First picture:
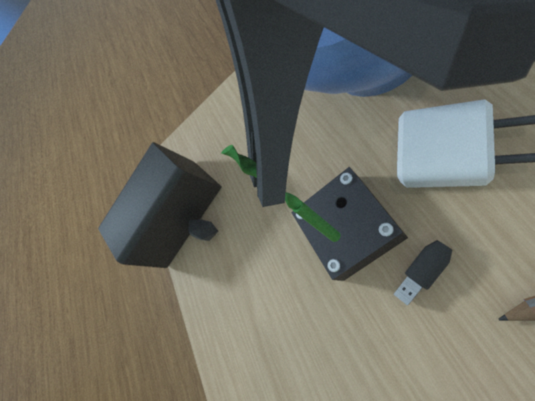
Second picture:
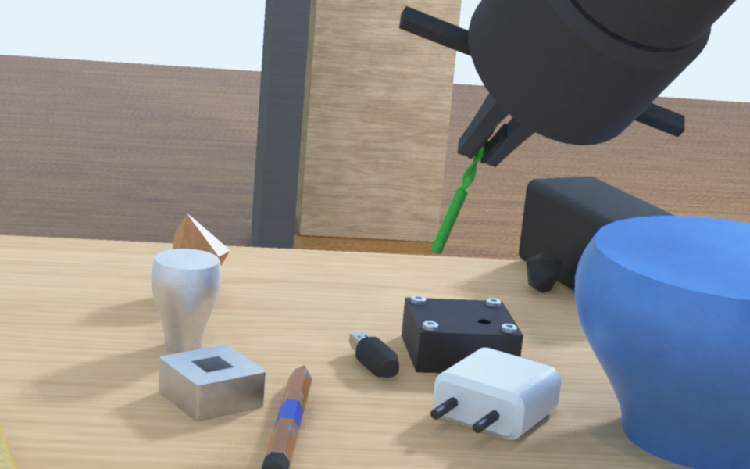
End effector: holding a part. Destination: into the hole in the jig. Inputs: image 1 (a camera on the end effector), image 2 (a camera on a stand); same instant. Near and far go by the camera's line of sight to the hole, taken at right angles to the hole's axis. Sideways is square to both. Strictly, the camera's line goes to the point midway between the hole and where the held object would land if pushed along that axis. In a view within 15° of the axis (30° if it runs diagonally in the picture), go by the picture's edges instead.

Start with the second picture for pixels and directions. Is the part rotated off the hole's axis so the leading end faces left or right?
Left

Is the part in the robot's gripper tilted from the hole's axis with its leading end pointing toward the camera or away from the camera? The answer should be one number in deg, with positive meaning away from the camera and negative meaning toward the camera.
-4

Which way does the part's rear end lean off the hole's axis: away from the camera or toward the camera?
Away

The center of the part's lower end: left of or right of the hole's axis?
Left

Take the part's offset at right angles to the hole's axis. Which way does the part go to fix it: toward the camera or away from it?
Toward the camera, 1.7 mm.
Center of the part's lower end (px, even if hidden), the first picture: (335, 236)
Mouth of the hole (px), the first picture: (341, 202)
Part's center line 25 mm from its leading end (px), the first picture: (306, 213)
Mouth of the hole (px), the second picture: (484, 321)
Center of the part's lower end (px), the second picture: (435, 251)
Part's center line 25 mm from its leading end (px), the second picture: (457, 202)
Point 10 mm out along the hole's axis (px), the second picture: (486, 301)
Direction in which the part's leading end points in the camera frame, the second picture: [-0.38, 0.89, 0.24]
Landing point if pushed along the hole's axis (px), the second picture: (429, 313)
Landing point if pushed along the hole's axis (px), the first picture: (355, 245)

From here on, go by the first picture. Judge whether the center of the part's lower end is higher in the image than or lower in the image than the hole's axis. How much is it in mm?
16.4 mm lower

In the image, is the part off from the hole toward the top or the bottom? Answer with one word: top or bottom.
bottom
